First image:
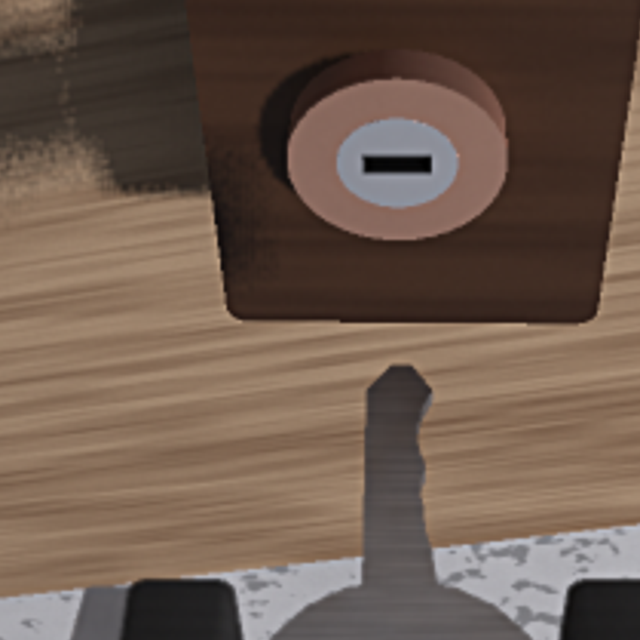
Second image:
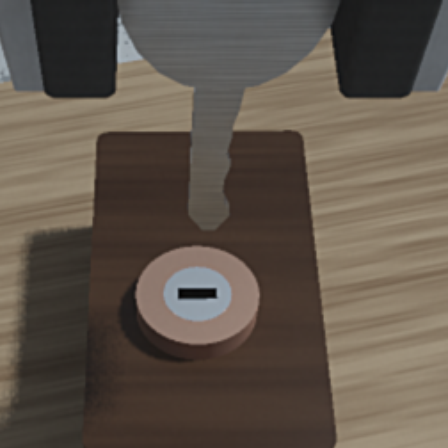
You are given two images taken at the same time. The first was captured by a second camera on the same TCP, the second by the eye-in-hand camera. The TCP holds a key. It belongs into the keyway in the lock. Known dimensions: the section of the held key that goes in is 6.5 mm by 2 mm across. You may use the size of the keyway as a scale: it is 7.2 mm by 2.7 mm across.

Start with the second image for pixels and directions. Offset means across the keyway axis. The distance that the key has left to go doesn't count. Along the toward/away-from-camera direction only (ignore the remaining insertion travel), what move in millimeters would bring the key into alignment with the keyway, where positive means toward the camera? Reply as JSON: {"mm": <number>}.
{"mm": -6}
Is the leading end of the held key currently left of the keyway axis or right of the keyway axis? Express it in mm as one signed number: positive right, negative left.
1
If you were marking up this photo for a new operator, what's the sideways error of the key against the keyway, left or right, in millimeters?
Right, 1 mm
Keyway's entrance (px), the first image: [397, 164]
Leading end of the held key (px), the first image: [401, 371]
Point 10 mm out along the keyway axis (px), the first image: [395, 234]
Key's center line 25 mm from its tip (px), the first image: [401, 615]
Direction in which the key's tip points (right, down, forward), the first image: [0.00, -0.70, 0.72]
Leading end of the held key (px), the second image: [208, 225]
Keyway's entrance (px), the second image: [197, 293]
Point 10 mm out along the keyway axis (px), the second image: [199, 253]
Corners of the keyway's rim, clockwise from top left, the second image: [177, 288], [216, 287], [217, 299], [178, 299]
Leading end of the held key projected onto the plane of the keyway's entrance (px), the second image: [201, 319]
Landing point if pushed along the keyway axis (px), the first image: [403, 205]
